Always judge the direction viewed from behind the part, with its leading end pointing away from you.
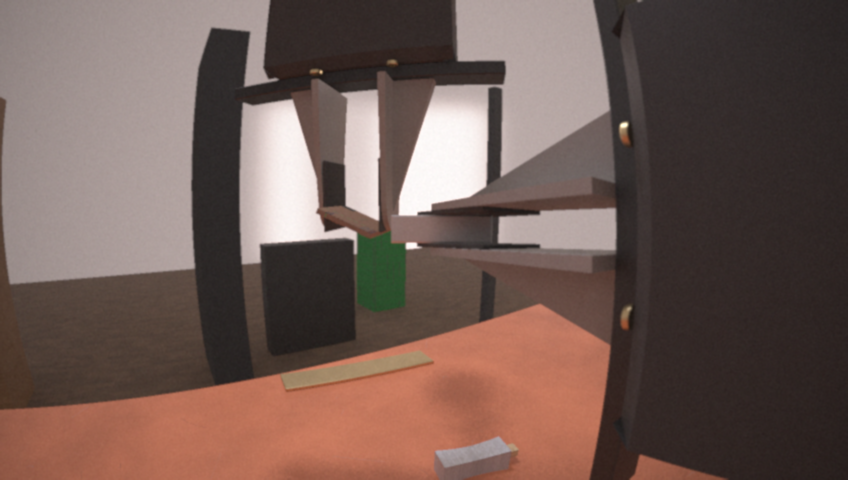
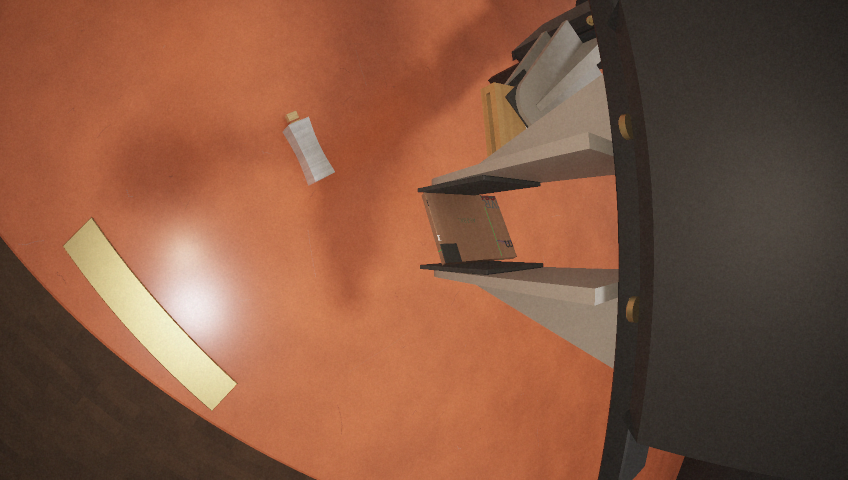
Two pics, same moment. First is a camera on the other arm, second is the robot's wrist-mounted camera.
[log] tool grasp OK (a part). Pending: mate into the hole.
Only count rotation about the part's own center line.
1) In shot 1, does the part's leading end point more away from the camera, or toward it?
toward
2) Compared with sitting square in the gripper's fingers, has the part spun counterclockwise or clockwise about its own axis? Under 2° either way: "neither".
counterclockwise
